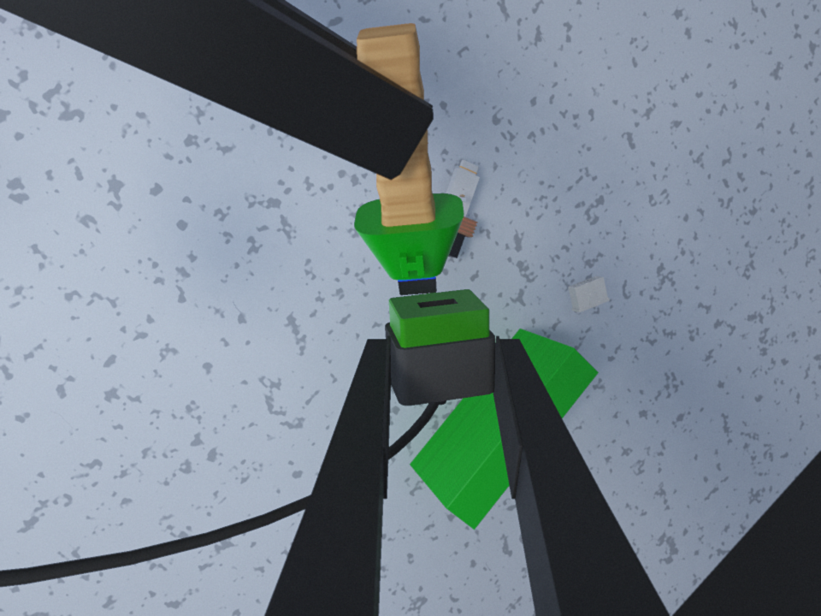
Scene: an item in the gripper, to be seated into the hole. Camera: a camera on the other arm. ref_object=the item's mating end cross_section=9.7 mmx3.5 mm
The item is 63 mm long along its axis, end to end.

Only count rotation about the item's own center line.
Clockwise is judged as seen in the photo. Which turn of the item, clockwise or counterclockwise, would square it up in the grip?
Counterclockwise
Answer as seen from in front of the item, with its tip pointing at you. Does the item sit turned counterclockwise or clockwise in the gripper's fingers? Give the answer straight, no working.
Counterclockwise
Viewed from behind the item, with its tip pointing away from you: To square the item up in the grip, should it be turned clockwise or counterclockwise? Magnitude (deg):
Counterclockwise, 12.8°
